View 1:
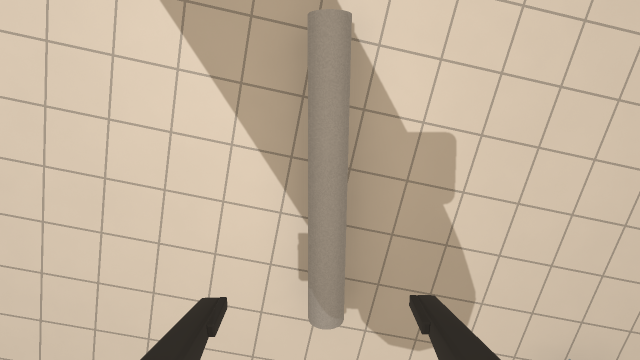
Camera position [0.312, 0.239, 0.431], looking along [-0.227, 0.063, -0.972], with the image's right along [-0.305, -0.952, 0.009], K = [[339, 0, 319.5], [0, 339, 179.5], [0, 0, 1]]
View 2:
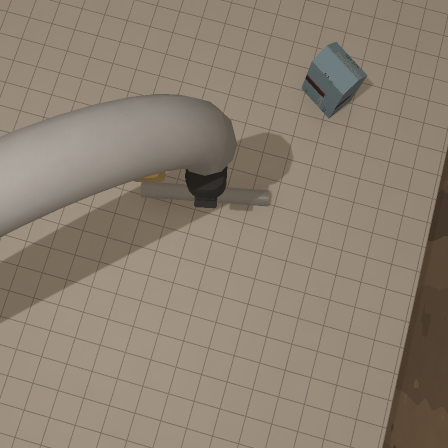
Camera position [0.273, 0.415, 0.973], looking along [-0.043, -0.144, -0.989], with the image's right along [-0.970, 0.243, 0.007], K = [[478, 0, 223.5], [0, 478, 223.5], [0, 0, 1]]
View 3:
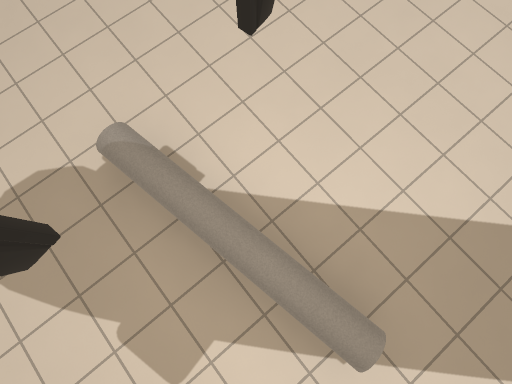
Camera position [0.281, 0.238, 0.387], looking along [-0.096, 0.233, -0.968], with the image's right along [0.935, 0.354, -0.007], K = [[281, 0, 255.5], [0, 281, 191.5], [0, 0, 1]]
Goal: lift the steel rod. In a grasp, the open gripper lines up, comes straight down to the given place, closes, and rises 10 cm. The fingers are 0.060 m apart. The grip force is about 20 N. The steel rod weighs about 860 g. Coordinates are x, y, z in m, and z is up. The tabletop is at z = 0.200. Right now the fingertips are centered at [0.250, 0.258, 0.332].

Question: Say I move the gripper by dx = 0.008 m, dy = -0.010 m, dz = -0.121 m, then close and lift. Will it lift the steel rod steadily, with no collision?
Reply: Yes.

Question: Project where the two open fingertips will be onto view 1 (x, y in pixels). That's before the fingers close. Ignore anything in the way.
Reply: [284, 182] and [373, 181]

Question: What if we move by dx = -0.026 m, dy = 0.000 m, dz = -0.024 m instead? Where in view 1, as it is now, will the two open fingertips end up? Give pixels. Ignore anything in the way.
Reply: [265, 321] and [409, 319]

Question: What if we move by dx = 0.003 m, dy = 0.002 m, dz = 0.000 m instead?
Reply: [219, 295] and [401, 293]

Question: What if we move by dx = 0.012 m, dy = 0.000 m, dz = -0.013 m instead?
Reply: [224, 253] and [391, 251]
